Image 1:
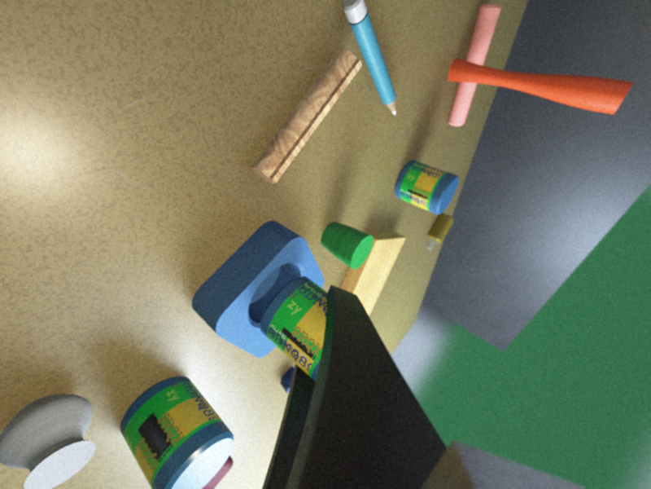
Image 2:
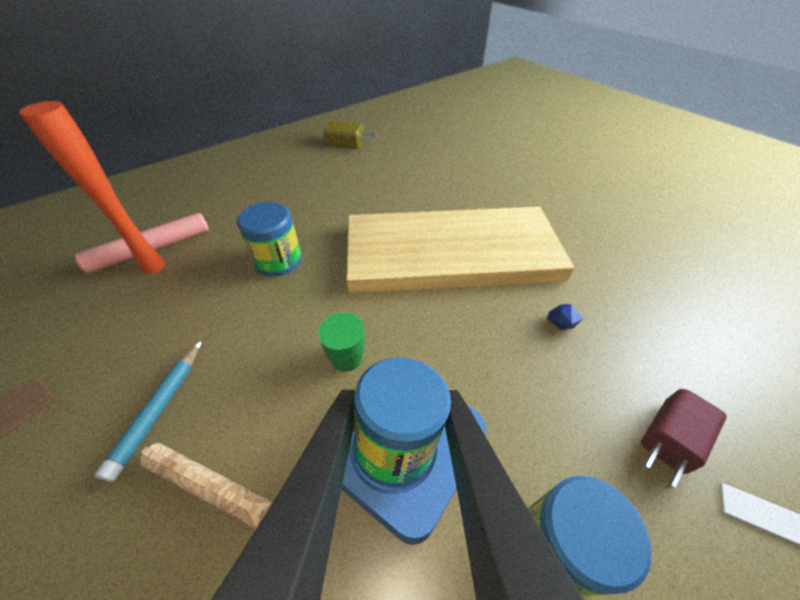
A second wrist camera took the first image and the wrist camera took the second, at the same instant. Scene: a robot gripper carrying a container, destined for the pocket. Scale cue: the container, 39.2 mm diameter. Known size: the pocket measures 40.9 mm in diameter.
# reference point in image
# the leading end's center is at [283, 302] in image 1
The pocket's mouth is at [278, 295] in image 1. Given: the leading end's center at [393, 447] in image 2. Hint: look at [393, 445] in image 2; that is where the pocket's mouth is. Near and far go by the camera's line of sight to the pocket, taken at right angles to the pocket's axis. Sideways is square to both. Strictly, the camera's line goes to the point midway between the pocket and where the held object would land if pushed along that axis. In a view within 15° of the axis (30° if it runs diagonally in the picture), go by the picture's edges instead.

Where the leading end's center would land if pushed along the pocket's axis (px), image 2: [393, 451]
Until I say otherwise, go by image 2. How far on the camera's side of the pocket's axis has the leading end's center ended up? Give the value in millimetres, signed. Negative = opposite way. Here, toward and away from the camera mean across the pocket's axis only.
3.1
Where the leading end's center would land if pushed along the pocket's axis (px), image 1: [275, 296]
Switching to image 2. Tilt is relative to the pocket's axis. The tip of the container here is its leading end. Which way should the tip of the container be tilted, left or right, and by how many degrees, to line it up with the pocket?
Right, 6 degrees
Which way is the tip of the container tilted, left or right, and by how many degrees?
Left, 6 degrees
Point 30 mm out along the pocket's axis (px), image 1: [316, 324]
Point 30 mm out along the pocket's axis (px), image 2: [392, 422]
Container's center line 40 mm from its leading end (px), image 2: [401, 402]
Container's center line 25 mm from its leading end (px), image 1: [316, 330]
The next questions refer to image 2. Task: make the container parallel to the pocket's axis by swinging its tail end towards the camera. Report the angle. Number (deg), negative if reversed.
7
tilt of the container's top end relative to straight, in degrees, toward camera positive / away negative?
-7°
